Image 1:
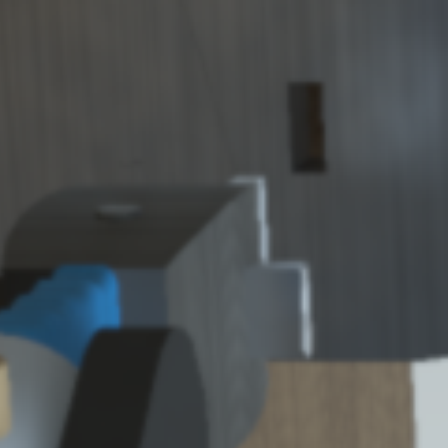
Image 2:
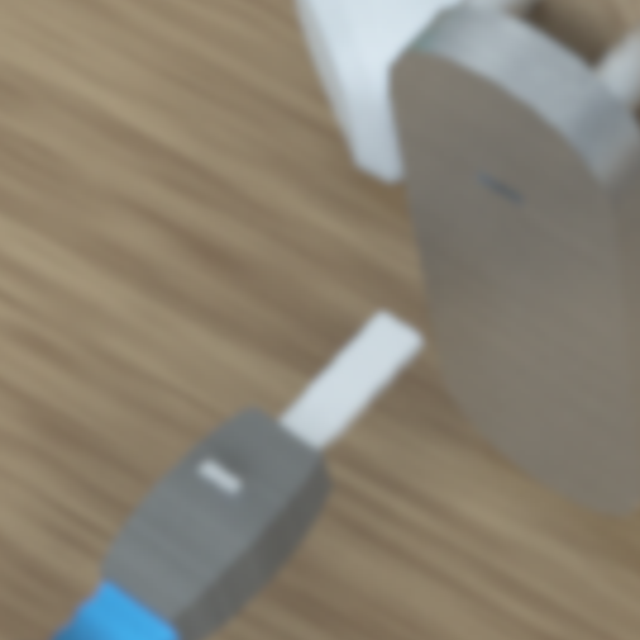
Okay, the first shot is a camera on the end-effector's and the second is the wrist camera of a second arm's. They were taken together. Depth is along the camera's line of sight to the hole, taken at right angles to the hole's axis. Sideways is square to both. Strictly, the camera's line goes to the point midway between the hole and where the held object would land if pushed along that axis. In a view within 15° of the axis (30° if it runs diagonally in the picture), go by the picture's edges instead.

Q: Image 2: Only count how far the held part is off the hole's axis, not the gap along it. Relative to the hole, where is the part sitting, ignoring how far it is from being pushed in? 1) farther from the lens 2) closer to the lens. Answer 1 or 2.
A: 2
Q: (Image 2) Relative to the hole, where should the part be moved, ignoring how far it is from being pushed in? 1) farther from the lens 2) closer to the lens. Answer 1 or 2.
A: 1
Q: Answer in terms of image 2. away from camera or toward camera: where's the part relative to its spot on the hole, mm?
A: toward camera, 0.9 mm
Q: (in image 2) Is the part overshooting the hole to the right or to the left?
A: right
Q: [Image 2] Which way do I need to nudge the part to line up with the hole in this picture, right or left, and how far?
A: Left, 1.8 mm
